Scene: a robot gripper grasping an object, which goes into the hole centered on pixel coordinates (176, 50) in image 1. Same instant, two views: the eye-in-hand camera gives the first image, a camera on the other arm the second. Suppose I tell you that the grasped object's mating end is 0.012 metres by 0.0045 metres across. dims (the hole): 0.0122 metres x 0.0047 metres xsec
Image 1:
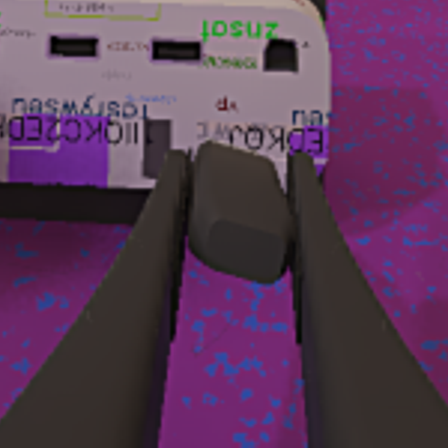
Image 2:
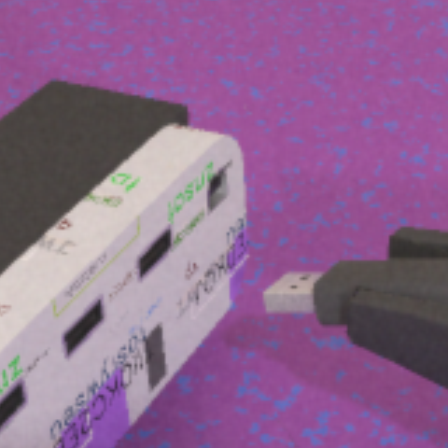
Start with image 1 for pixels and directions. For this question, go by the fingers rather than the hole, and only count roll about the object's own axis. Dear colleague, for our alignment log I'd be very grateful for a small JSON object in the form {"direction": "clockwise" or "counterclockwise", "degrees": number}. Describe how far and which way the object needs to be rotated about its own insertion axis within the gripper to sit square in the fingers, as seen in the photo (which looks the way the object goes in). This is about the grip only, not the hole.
{"direction": "counterclockwise", "degrees": 14}
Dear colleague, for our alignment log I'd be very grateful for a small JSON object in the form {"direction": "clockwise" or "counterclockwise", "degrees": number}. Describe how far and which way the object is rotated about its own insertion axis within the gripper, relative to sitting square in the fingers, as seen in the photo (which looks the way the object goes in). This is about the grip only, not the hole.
{"direction": "clockwise", "degrees": 14}
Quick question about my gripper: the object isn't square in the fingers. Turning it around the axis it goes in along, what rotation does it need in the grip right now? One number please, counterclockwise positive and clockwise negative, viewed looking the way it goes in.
14°
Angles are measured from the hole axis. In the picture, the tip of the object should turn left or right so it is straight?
right
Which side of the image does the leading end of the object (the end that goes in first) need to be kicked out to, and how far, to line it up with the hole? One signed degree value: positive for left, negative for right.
-3°
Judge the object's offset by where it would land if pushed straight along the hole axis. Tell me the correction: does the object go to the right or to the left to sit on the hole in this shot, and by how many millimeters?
To the left, 16.8 millimeters
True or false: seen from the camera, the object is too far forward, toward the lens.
False
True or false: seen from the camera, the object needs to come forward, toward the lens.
True
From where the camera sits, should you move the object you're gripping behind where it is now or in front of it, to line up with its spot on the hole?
In front
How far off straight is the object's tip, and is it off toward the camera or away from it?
15°, away from the camera
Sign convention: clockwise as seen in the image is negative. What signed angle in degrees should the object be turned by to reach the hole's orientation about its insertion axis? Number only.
14
